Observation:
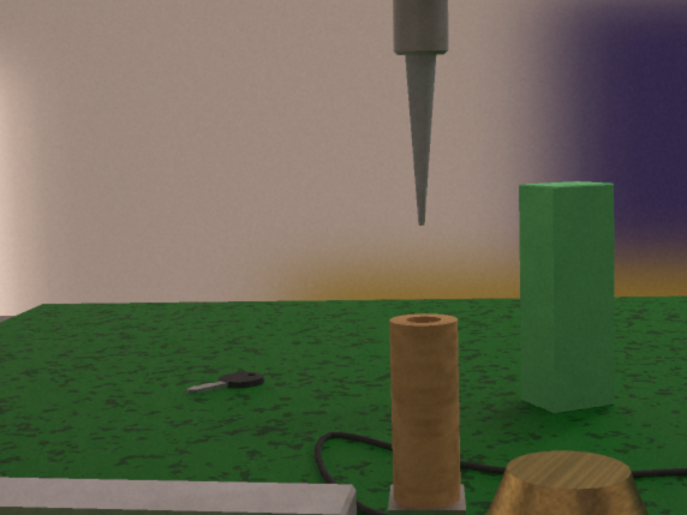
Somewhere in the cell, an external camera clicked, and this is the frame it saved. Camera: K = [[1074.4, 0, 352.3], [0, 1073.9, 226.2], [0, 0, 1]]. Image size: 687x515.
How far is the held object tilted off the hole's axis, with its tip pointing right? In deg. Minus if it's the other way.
-1

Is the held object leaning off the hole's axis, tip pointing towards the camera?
no
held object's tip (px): x=421, y=225
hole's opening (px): x=423, y=319
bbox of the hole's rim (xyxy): [405, 316, 441, 322]
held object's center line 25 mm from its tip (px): x=421, y=132
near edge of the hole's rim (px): x=423, y=322
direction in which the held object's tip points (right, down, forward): [0.01, 0.99, 0.15]
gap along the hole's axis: 26.0 mm
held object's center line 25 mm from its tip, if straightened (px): x=419, y=132
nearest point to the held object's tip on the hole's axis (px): x=421, y=225
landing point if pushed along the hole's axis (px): x=423, y=319
